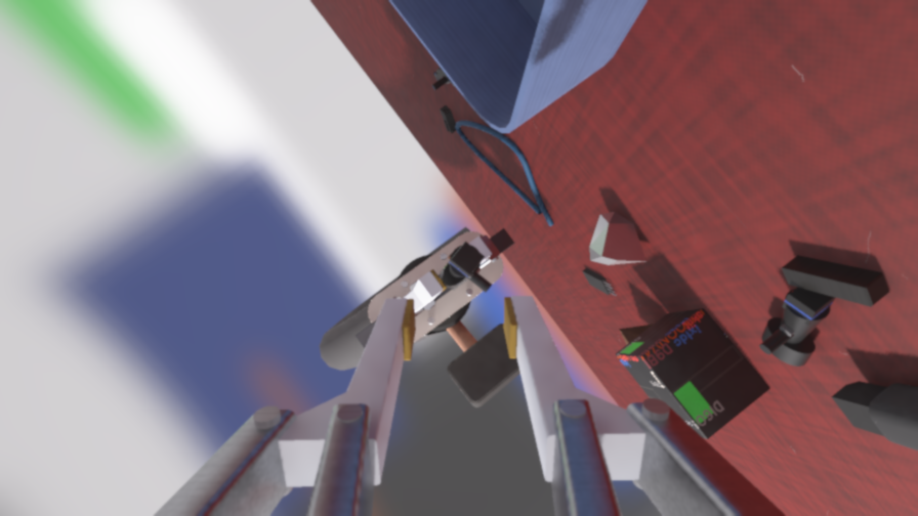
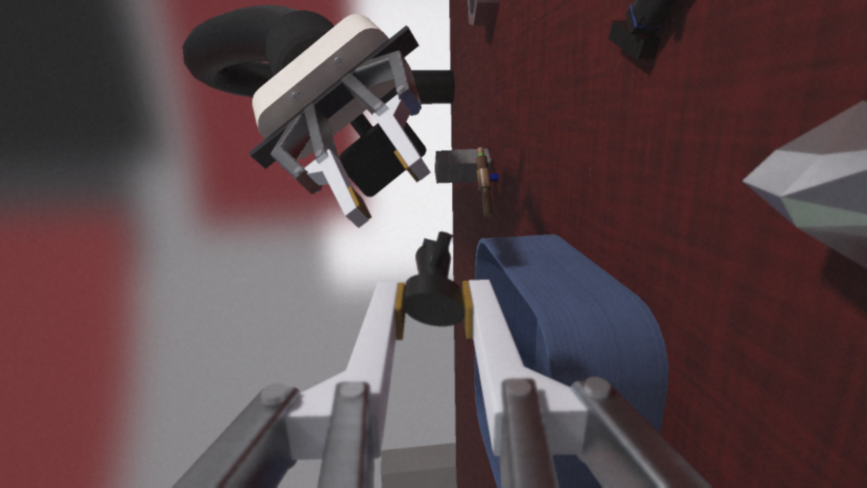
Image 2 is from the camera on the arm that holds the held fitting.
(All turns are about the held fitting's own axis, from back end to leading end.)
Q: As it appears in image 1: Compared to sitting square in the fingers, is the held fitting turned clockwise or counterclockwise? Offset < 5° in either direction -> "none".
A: Counterclockwise
